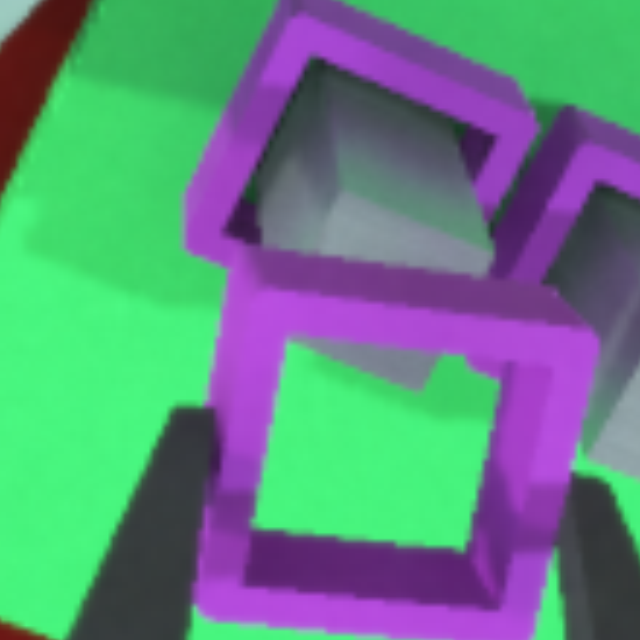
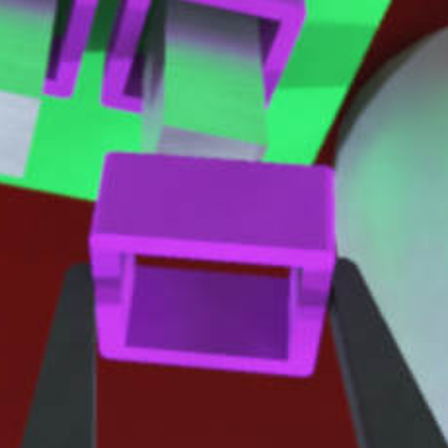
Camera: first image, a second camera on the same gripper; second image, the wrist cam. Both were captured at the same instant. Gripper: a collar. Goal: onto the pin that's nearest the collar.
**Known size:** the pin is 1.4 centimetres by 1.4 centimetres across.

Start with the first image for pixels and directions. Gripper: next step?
Tilt the collar's back end 7 deg left and 5 deg to the far side, pivoting on its leading end. Twist it 14 deg clockwise, as seen from its back end. Move the collar 3 mm right and 4 mm to the near side. Then guide it straight on.
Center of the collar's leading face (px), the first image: [368, 421]
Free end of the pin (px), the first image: [381, 294]
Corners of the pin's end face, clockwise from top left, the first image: [342, 189], [495, 254], [420, 394], [268, 332]
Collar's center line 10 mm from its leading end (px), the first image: [393, 469]
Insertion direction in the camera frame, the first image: [-0.10, -0.24, 0.97]
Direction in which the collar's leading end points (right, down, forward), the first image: [-0.20, -0.12, 0.97]
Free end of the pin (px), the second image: [201, 174]
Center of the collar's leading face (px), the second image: [214, 225]
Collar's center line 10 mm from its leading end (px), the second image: [209, 296]
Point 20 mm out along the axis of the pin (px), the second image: [203, 288]
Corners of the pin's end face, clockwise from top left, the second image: [163, 124], [268, 146], [236, 220], [137, 200]
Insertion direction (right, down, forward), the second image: [0.04, -0.66, 0.75]
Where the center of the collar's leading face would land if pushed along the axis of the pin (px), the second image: [212, 146]
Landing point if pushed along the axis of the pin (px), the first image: [355, 344]
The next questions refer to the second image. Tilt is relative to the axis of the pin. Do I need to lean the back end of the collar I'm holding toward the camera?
Yes.
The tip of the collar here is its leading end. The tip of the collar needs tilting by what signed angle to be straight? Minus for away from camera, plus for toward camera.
-7°
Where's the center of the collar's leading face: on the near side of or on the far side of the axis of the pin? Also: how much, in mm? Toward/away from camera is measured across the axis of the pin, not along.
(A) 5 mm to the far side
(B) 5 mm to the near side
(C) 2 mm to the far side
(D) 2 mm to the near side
B
